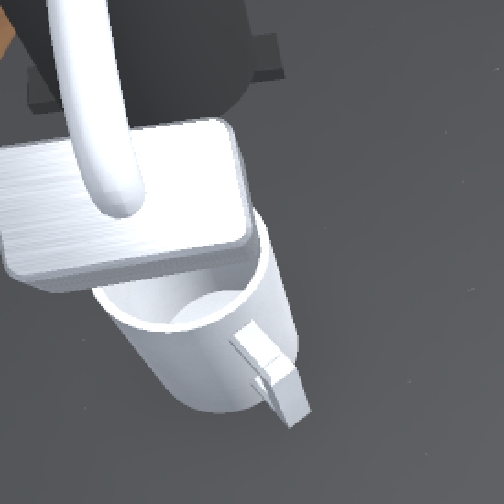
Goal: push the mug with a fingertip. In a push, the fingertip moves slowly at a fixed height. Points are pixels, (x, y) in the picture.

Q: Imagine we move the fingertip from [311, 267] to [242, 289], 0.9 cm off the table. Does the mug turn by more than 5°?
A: Yes
